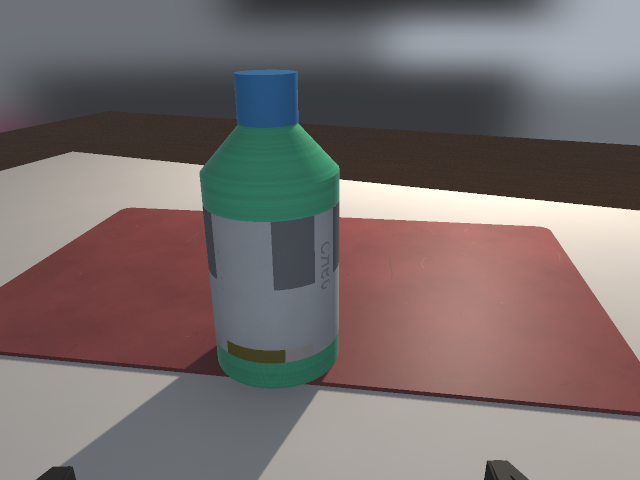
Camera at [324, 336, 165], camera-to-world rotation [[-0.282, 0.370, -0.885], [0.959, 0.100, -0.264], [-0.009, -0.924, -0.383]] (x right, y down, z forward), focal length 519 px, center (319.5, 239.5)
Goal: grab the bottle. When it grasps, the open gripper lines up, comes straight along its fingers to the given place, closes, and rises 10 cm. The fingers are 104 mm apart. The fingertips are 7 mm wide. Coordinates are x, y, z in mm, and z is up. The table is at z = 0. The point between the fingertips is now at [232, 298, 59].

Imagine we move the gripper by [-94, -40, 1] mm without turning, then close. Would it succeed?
No

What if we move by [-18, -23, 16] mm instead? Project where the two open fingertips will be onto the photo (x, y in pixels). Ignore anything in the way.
[43, 367] and [409, 362]

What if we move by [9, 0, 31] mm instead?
[19, 399] and [501, 392]
